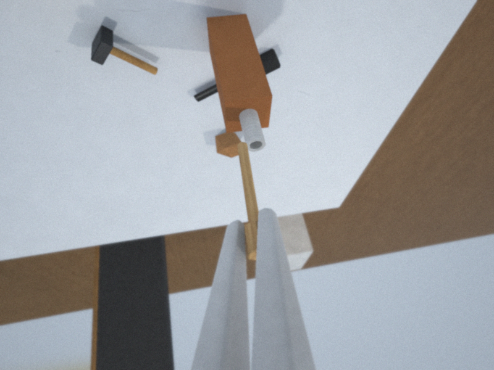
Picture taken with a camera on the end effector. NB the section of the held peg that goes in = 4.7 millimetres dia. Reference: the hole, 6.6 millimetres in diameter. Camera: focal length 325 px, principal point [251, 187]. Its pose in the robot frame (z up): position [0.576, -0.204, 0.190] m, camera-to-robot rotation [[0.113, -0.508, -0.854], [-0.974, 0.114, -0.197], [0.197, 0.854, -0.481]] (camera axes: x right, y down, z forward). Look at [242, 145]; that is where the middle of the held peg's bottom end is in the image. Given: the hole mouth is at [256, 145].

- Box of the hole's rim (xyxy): [249, 141, 262, 149]
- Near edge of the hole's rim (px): [255, 141]
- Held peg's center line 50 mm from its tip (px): [256, 238]
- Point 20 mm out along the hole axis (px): [264, 178]
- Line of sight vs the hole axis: 54°
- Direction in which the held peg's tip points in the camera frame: [-0.12, -0.77, 0.63]
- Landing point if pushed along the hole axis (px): [239, 133]
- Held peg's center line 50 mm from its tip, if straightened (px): [265, 245]
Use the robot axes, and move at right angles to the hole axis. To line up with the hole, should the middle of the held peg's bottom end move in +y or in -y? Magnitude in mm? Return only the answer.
-y, 9.5 mm
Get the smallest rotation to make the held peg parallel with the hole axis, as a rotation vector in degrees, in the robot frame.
[5, -9, 0]
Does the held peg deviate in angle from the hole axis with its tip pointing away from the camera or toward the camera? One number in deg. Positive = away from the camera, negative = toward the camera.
10
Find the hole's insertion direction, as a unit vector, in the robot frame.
[0.00, 0.00, -1.00]
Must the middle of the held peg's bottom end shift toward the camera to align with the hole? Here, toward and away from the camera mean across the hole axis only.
No
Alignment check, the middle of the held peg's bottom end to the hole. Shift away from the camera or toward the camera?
Away
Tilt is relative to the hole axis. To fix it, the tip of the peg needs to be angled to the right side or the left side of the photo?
It needs to be angled to the left side.
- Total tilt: 10°
